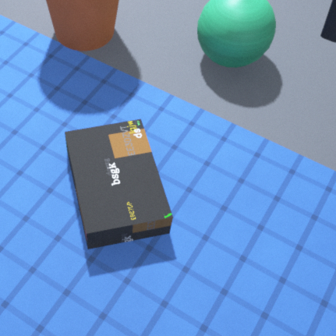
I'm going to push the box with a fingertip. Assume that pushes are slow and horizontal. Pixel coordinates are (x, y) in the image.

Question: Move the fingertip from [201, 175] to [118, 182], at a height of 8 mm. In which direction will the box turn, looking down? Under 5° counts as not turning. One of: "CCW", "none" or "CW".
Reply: none
